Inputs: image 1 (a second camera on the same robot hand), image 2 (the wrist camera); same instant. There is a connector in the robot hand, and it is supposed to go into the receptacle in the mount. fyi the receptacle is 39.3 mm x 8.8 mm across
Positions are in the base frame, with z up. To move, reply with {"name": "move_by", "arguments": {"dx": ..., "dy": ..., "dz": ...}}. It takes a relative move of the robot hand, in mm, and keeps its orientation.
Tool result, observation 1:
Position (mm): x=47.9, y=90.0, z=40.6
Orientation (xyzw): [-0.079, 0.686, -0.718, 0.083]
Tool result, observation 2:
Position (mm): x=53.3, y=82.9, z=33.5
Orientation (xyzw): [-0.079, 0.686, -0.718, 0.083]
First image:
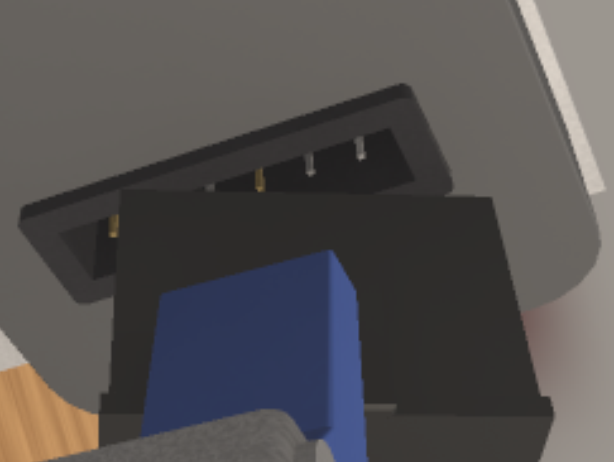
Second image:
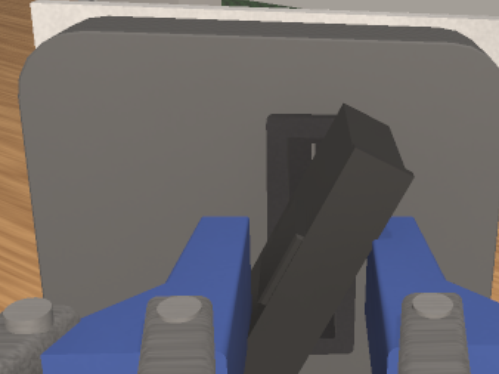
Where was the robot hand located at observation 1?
x=47.9, y=90.0, z=40.6

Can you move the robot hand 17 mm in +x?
{"name": "move_by", "arguments": {"dx": 17.0, "dy": 0.0, "dz": 0.0}}

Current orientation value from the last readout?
[-0.079, 0.686, -0.718, 0.083]
